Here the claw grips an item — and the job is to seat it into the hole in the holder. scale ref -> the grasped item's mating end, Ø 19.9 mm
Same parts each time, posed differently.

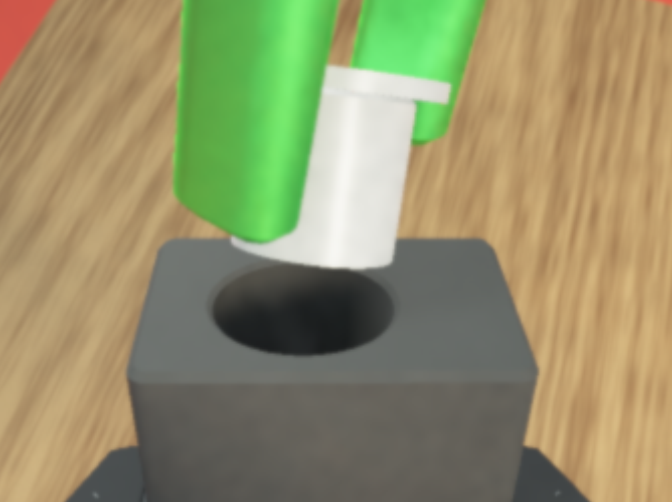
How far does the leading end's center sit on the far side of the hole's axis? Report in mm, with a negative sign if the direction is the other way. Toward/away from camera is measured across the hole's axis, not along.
1.7
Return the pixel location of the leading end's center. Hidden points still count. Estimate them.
(312, 249)
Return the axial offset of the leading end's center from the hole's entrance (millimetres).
6.4 mm

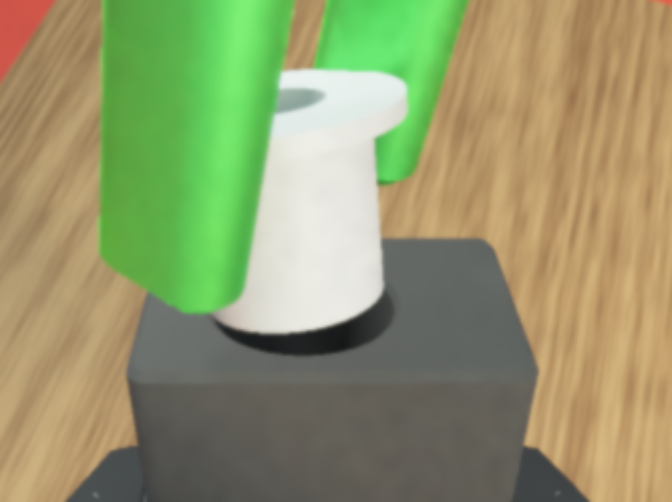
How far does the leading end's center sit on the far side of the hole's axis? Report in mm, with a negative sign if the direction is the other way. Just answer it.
-9.7
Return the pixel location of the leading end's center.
(294, 291)
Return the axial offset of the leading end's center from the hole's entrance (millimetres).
7.1 mm

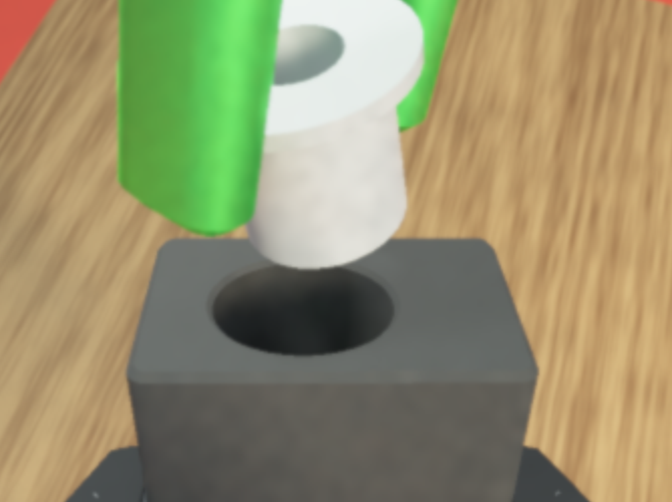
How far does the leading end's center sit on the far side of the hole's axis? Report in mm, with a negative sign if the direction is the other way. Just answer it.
3.9
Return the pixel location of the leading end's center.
(325, 211)
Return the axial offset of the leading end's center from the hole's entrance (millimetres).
10.5 mm
